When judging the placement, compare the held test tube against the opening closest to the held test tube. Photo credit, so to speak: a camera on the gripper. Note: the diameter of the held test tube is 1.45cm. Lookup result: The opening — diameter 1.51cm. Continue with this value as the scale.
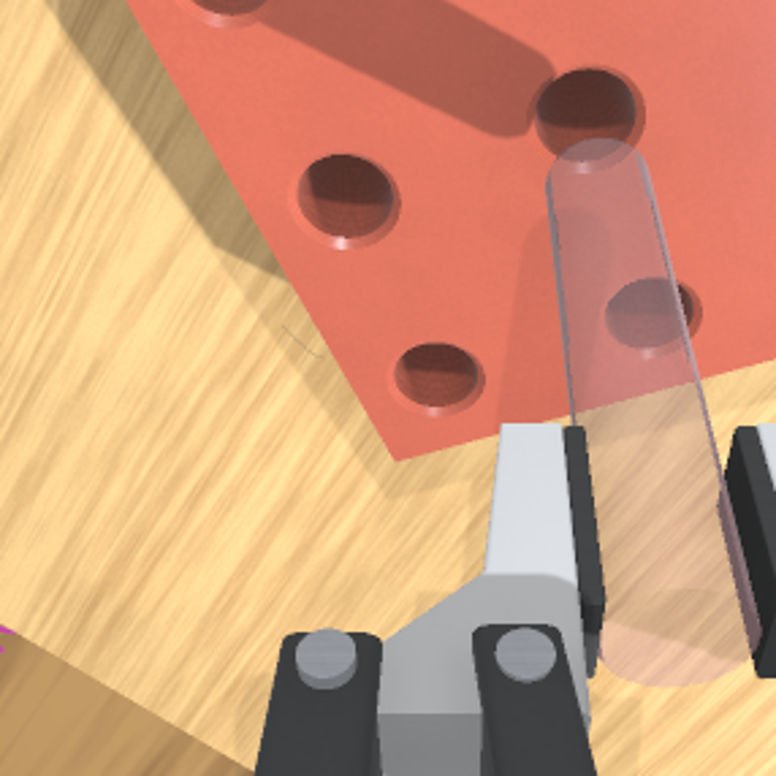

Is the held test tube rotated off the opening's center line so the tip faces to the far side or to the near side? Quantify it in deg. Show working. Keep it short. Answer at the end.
If it were straight, the held test tube would be seen about 31° from end-on
It's seen about 31° from end-on
Its rear end leans 31 - 31 = 0°
Final answer: 0°
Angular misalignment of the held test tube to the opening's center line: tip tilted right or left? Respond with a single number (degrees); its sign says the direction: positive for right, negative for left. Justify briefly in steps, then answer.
Tip at [596, 181]
50 mm back along its center line: [639, 424]
If it were straight, that would be at [639, 424]
The difference has a component of 0.7 px right
At about 9.48 px/mm, that's 0.7 / 9.48 = 0.1 mm
Its rear end leans asin(0.1 / 50) = 0° that way
Final answer: 0
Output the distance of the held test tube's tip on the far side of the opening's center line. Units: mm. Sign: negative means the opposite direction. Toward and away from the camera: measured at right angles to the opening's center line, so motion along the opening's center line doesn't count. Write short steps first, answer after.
Tip at [596, 181], opening at [585, 120]
Gap along the axis ≈ 13.8 mm
Pushed straight in, it lands at [588, 133]
Its miss has a component of 12.4 px to the far side
Scale that way ≈ 6.1 px/mm
Offset = 12.4 / 6.1 = 2.0 mm
Final answer: 2.0
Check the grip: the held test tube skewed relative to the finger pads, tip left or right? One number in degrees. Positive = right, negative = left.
0
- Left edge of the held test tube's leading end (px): [551, 190]
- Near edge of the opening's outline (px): [577, 73]
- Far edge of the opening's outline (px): [593, 165]
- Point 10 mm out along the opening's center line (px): [591, 155]
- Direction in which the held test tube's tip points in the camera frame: [0.00, -0.68, 0.73]
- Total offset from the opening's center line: 2.0 mm
